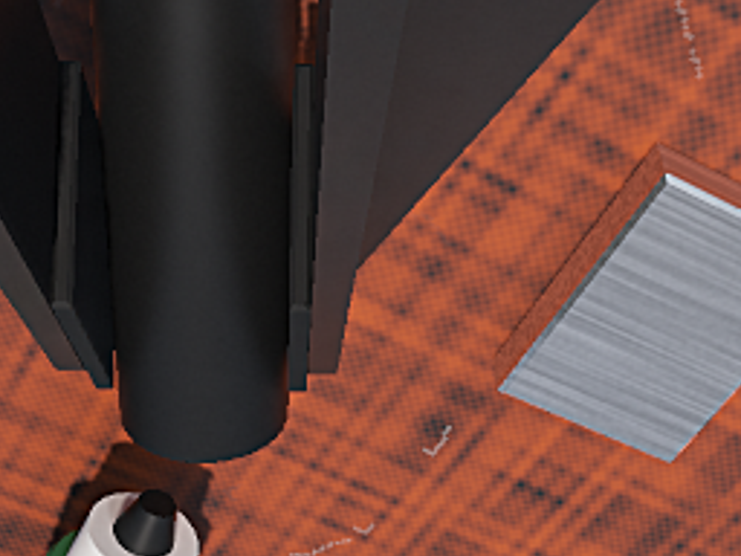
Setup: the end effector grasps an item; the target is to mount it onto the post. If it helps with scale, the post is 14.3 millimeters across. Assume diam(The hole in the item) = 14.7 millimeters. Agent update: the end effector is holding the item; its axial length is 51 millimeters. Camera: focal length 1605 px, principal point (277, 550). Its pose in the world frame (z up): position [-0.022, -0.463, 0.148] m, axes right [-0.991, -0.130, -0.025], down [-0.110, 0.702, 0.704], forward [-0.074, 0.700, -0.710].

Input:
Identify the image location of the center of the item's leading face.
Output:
(204, 412)
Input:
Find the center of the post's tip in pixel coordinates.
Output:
(158, 503)
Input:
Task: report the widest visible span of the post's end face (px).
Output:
39
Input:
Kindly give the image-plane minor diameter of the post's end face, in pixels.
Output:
26
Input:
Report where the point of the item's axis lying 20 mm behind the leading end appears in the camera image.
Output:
(199, 245)
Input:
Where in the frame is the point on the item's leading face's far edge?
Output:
(224, 364)
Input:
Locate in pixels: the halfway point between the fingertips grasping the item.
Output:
(203, 290)
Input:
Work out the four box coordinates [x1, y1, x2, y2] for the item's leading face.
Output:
[120, 363, 287, 465]
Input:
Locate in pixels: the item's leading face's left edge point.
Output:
(123, 400)
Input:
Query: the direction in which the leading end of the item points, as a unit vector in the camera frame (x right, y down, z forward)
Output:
[-0.01, 0.74, 0.67]
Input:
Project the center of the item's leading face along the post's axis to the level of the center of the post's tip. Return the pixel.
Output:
(165, 498)
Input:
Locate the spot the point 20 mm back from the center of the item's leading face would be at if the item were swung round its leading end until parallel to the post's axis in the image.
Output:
(271, 262)
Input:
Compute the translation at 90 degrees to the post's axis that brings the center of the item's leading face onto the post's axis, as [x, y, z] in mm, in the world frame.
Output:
[0.8, -0.2, 1.1]
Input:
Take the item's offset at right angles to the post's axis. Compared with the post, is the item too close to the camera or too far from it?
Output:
Too far
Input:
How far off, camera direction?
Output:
1 mm too far from the camera.
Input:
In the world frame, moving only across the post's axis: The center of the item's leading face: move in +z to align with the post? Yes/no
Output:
yes
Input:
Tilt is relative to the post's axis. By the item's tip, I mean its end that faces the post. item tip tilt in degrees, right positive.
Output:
20
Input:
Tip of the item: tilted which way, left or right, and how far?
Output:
20° to the right
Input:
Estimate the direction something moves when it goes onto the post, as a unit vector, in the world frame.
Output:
[0.23, 0.97, 0.00]
